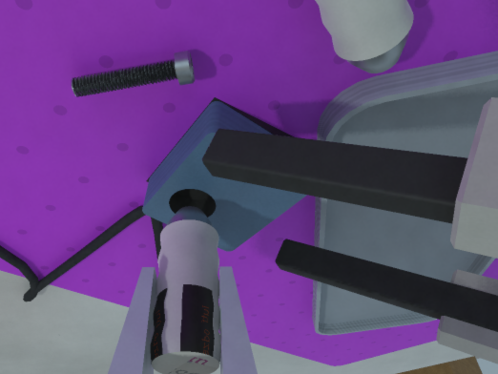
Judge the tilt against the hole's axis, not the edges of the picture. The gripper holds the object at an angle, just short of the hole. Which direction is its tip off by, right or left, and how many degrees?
Left, 4.0 degrees
